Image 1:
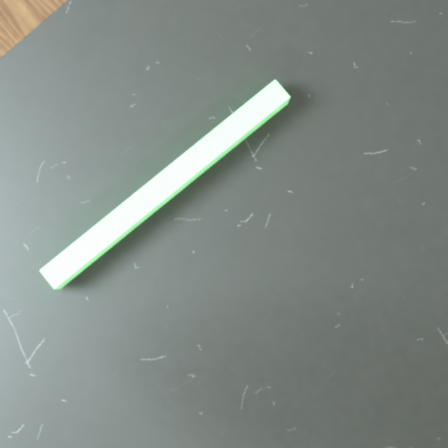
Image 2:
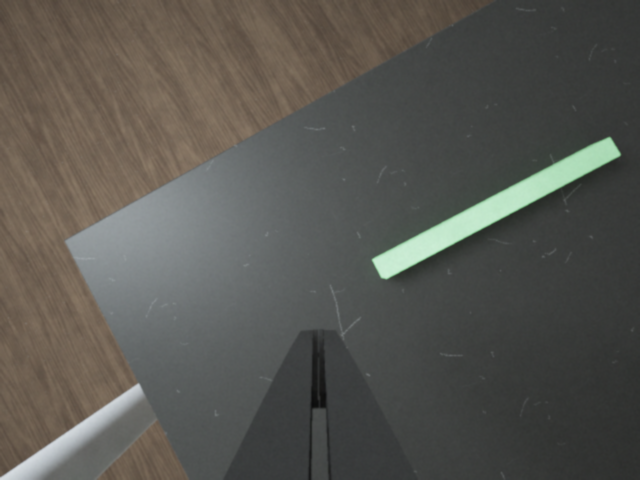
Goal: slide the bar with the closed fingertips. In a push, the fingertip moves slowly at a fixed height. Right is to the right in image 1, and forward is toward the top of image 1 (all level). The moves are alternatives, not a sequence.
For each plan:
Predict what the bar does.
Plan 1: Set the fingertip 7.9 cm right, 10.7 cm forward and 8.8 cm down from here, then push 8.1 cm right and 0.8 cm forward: It slides along with almost no turn.
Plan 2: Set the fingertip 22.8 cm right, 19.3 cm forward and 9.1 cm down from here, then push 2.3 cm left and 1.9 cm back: It slides along with almost no turn.
